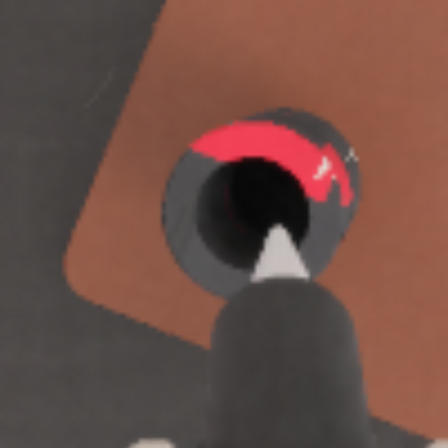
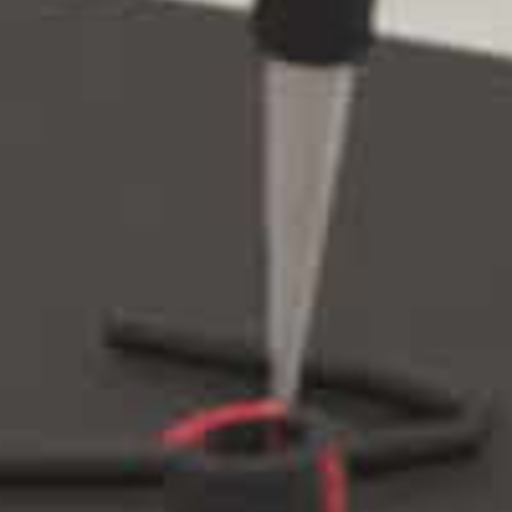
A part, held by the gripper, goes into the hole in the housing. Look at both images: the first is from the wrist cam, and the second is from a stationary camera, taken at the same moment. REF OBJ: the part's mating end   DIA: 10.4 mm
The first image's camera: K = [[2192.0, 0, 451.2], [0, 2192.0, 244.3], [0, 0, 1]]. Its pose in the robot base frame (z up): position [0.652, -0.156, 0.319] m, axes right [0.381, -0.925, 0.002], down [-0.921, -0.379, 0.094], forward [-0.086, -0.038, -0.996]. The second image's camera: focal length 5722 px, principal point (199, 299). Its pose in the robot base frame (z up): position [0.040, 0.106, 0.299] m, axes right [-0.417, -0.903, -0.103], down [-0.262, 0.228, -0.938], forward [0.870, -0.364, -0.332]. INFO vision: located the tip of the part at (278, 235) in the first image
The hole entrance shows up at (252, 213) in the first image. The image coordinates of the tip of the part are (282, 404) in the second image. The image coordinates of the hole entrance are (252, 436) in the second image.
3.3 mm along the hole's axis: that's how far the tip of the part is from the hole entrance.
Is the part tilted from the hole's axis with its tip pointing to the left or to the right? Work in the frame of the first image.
Left

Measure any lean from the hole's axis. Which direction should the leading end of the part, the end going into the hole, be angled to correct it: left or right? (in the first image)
right

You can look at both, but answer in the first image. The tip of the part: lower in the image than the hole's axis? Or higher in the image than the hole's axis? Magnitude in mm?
2.2 mm lower

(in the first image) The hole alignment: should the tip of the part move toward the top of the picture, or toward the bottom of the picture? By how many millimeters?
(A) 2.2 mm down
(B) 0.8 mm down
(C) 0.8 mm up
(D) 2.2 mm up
D

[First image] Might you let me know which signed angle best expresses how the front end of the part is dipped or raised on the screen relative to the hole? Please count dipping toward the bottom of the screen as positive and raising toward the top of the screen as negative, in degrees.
-9°

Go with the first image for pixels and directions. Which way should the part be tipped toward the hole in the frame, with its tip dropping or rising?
dropping
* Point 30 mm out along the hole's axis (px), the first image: (227, 236)
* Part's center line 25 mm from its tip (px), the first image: (281, 291)
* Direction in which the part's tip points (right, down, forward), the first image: [-0.09, -0.24, 0.97]
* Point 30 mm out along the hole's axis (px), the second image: (226, 197)
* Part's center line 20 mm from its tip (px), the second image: (295, 247)
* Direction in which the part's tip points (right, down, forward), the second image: [-0.07, 0.93, 0.37]
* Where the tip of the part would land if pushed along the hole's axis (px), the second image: (285, 430)
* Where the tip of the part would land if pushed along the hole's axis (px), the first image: (280, 232)

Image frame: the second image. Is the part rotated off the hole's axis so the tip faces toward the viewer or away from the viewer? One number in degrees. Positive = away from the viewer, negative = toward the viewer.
3
